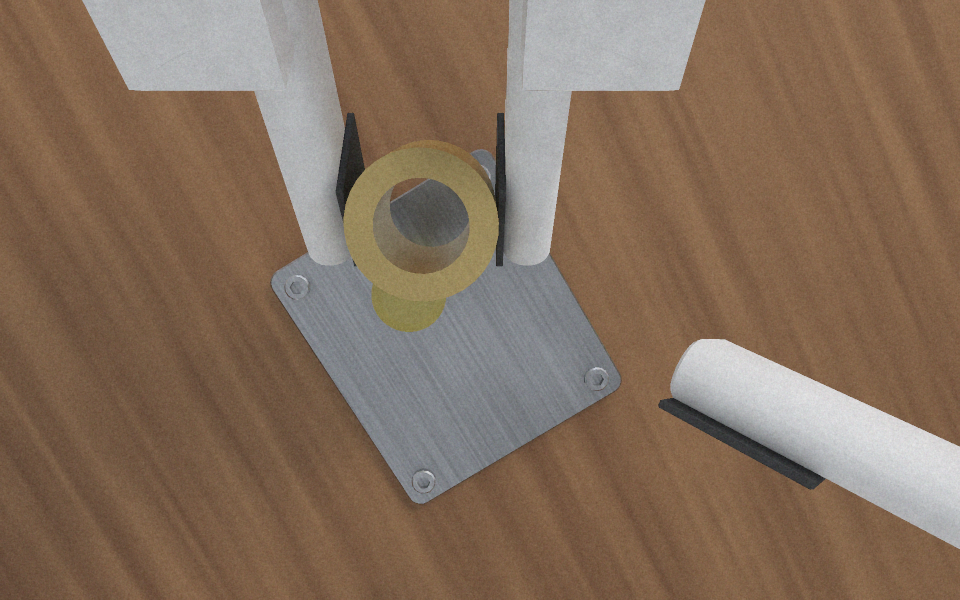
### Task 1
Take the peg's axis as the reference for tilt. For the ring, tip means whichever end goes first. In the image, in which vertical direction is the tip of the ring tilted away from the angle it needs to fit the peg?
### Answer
Up
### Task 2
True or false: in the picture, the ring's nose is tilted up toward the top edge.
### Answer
True
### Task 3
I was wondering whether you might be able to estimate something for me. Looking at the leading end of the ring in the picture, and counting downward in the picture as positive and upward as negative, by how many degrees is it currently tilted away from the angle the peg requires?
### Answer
-8°
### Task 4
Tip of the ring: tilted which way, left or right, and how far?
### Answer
3° to the right
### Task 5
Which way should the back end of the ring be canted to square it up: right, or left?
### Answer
It should be canted right.
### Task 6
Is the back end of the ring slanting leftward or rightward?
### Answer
It slants leftward.
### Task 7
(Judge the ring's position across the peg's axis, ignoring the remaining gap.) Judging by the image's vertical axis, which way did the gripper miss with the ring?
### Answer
Up
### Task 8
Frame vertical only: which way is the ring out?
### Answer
Toward the top
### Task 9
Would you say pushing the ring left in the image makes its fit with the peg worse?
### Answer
No
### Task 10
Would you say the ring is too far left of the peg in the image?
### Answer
No
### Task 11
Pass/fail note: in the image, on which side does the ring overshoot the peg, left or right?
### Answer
Right
